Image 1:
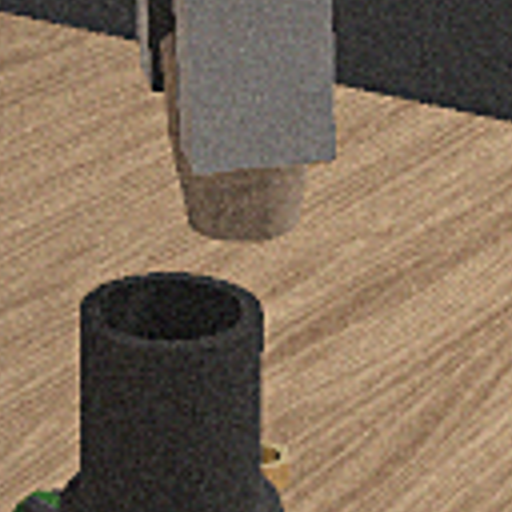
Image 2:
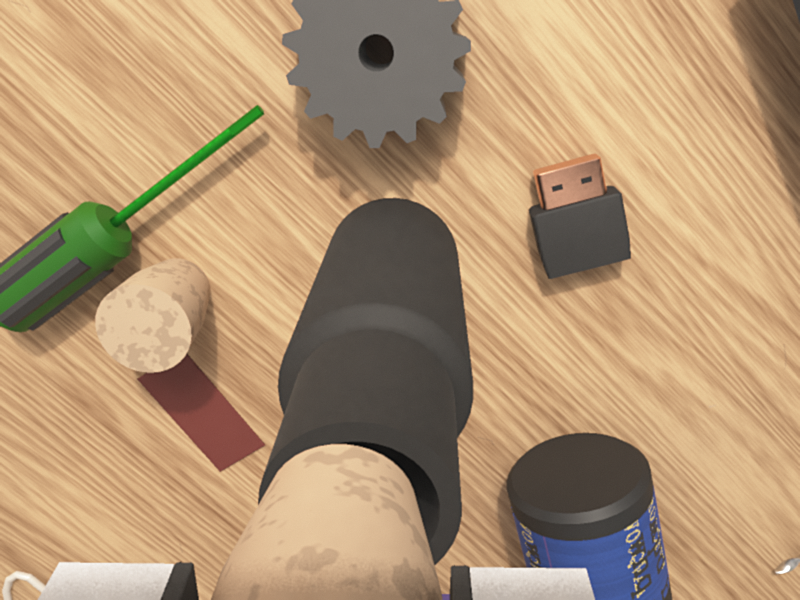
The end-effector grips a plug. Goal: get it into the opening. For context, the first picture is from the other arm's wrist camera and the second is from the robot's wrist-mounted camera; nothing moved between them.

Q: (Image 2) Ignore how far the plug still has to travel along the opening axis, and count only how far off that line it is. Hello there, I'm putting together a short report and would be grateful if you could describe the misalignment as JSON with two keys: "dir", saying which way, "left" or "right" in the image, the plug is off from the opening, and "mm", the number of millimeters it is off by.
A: {"dir": "left", "mm": 2.5}
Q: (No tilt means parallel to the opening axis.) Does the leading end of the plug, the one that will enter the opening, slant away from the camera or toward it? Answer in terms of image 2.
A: toward
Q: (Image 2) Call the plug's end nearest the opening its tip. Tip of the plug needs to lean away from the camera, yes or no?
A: Yes
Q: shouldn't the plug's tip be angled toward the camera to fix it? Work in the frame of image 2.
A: no
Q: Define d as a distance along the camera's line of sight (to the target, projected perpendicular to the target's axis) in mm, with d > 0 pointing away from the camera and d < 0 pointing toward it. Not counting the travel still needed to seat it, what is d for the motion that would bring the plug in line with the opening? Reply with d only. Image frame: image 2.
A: 12.2
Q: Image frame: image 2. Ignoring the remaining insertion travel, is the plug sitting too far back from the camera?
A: No.
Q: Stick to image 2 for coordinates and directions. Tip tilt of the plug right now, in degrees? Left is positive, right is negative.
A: +2°
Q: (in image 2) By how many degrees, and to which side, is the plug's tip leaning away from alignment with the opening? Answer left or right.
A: 2 degrees, left
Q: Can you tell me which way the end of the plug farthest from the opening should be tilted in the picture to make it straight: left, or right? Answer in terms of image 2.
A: Left
